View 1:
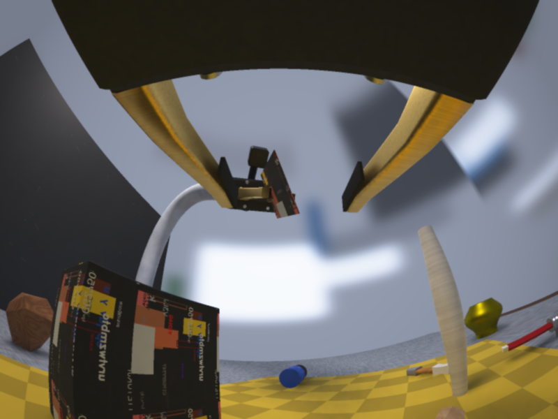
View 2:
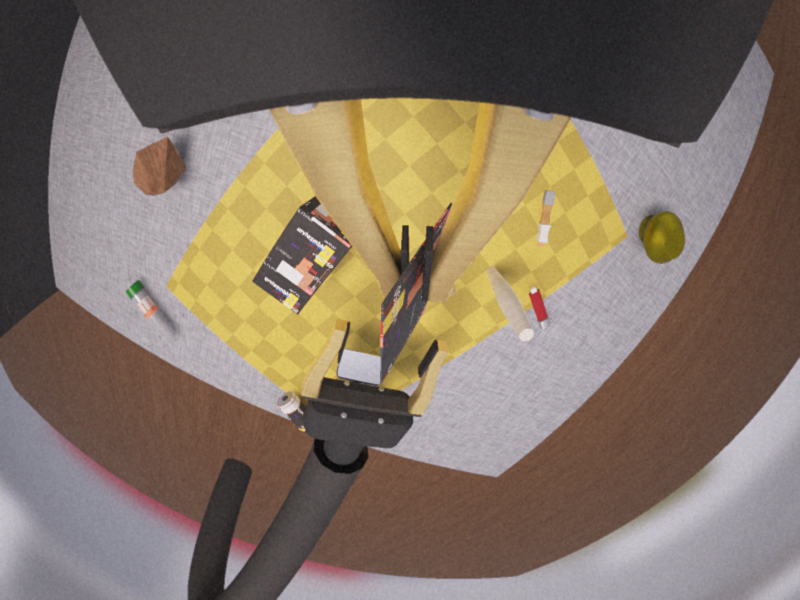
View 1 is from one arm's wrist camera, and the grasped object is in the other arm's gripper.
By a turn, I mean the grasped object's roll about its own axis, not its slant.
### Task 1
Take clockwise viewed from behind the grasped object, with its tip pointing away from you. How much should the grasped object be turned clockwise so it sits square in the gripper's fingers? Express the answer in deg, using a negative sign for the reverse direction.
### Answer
-25

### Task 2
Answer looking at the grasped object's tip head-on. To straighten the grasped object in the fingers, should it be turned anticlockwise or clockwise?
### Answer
Clockwise

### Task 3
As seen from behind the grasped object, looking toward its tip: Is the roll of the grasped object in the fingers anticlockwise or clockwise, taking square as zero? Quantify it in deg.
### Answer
25° clockwise
